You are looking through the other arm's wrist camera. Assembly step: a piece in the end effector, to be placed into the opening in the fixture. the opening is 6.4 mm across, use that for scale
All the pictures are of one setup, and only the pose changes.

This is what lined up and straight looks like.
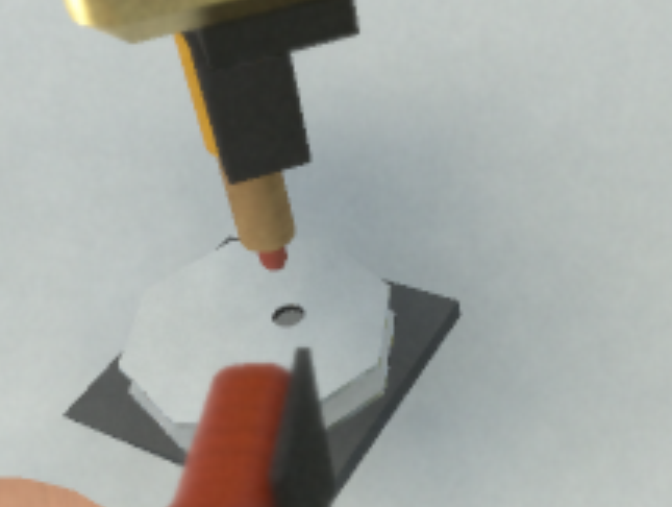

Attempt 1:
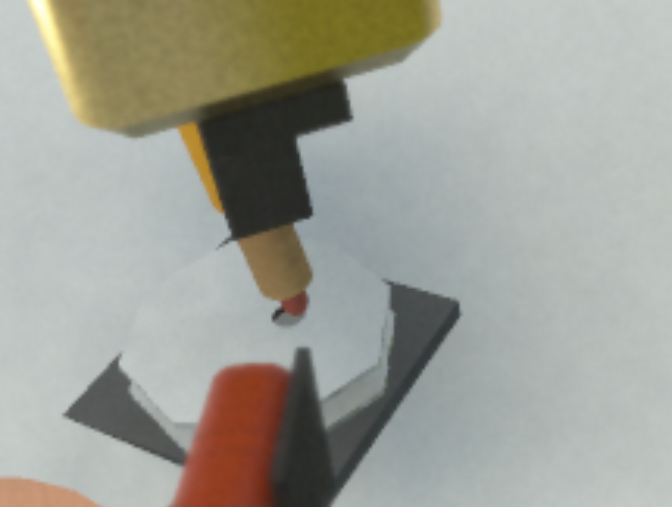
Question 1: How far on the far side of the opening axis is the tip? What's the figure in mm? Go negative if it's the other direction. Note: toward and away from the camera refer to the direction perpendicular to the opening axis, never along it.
-4
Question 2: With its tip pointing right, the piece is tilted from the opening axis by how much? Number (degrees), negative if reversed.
+7
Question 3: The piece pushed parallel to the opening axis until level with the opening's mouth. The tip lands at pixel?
x=301, y=323

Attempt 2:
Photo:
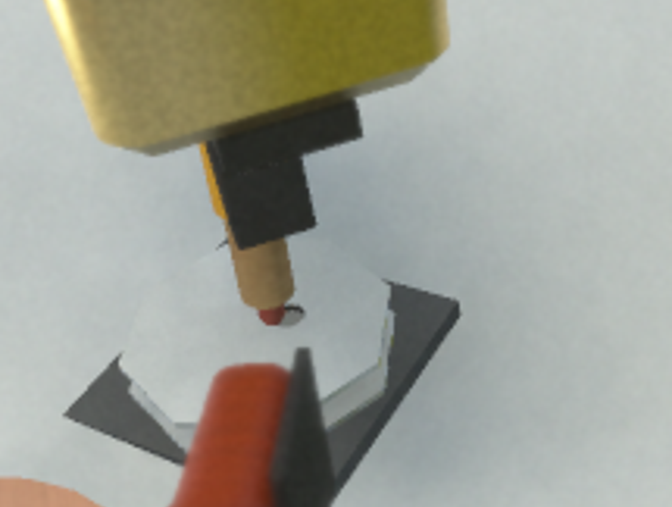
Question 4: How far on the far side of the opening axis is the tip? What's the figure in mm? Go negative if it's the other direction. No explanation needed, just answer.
0
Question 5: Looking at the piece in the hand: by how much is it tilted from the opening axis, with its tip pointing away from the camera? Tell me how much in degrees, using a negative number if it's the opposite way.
0
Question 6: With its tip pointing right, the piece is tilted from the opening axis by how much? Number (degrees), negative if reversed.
-3
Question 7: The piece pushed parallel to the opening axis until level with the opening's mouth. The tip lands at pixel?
x=273, y=320

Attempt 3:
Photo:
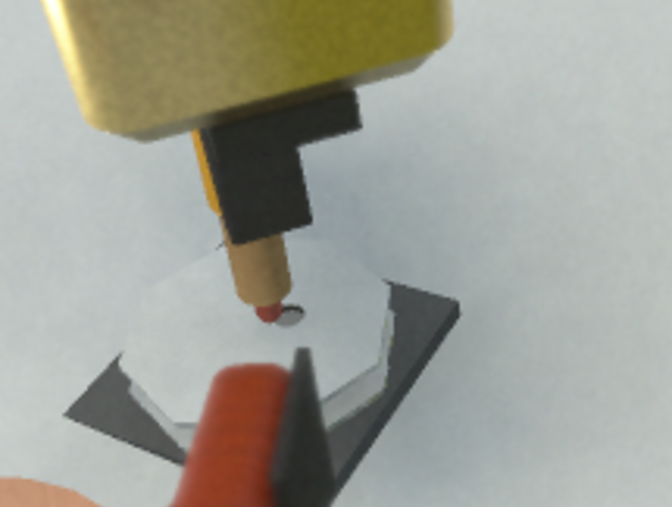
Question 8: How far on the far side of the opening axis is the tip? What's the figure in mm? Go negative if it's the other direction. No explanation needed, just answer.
-3
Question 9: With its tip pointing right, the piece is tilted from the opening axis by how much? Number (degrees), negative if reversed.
-2
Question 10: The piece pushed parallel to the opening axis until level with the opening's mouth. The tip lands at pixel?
x=274, y=329

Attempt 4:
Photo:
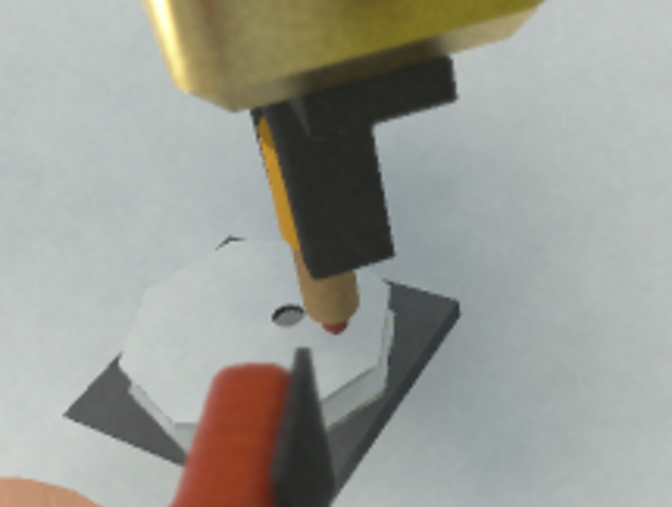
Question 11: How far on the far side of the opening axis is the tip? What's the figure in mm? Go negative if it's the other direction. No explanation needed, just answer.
-8
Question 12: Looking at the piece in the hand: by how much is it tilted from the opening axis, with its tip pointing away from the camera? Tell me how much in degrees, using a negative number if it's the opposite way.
+9
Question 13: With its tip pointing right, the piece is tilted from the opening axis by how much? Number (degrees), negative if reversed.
-1
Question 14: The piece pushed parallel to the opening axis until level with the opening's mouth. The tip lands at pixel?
x=337, y=331

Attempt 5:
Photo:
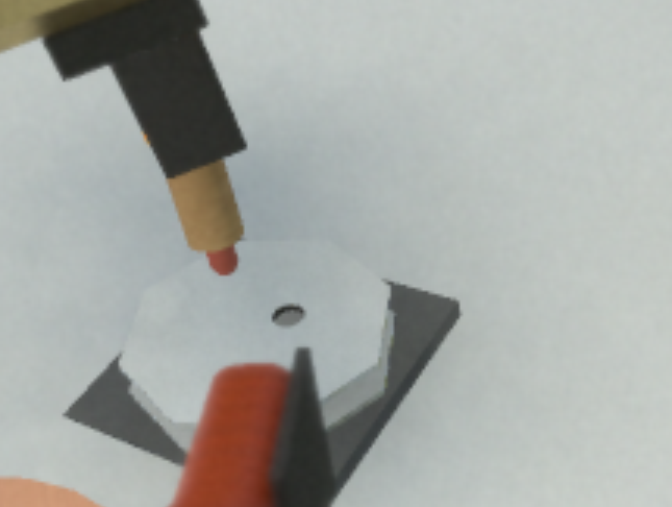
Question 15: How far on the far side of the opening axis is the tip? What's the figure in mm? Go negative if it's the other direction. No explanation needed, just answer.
-1
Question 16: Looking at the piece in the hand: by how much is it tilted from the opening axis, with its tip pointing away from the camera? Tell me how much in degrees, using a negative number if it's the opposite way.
-7
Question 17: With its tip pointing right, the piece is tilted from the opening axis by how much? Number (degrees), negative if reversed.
+1
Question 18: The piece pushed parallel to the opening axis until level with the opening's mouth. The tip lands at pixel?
x=244, y=329

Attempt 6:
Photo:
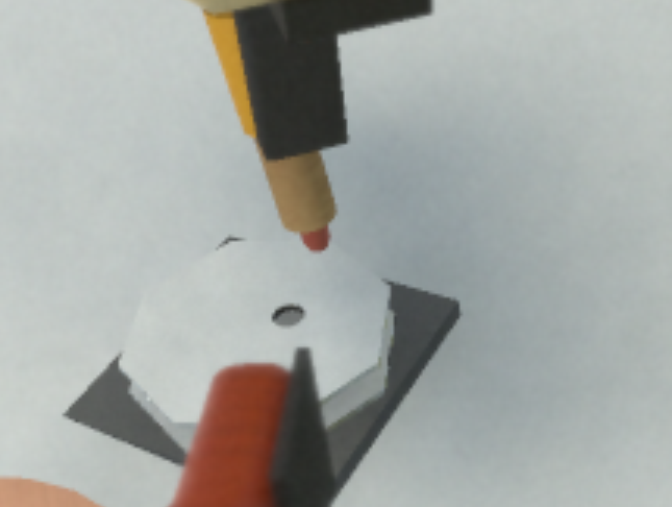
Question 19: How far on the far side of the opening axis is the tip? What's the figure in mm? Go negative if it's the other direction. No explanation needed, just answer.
+1
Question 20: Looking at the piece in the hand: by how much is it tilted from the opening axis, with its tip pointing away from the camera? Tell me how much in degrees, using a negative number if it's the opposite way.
-1
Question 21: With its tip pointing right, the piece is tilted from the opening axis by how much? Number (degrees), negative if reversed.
+4
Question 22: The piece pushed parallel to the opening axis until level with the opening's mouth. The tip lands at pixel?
x=331, y=301

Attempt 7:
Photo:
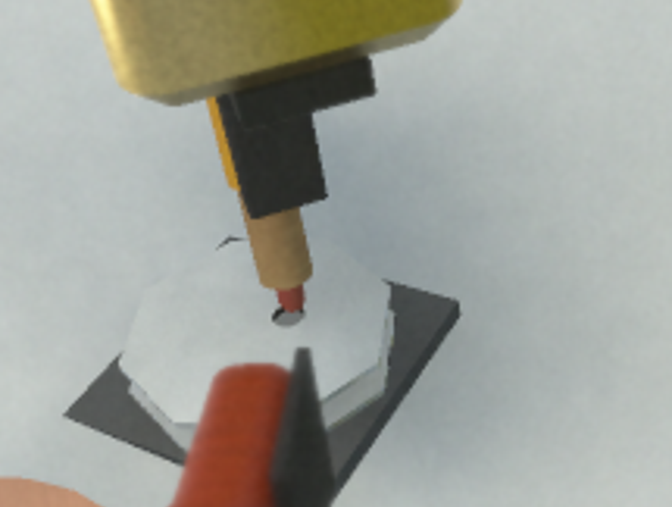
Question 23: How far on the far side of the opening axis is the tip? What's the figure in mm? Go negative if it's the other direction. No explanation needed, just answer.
0
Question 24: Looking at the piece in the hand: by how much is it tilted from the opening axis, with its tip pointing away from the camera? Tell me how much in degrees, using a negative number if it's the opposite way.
-9
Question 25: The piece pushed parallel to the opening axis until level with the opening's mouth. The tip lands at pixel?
x=295, y=313
